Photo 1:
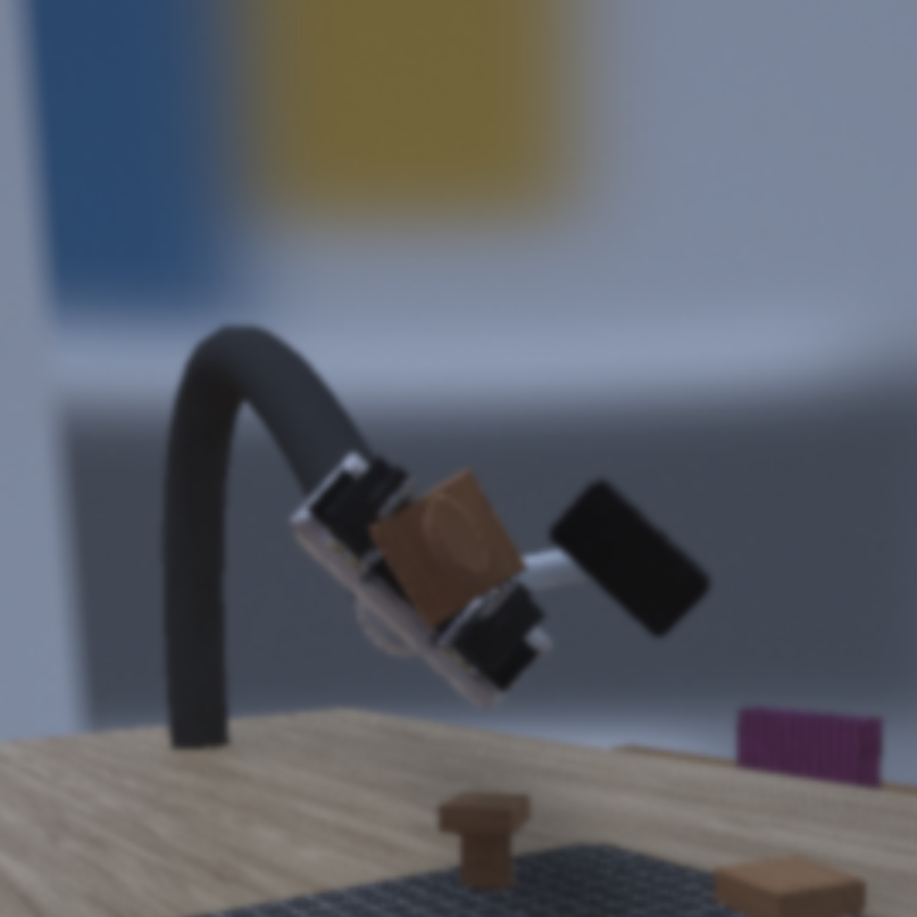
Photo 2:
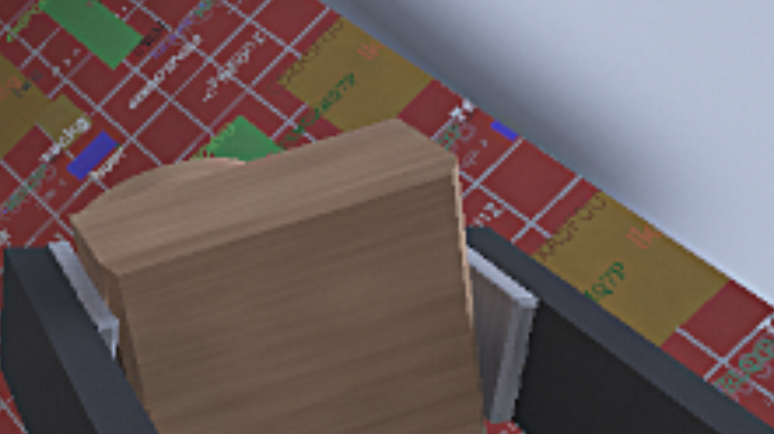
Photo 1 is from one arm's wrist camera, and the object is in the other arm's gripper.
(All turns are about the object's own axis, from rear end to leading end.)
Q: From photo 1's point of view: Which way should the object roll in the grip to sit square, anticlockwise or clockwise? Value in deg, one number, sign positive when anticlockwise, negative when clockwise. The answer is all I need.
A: 15.6

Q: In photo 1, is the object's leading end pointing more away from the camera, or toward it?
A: Toward
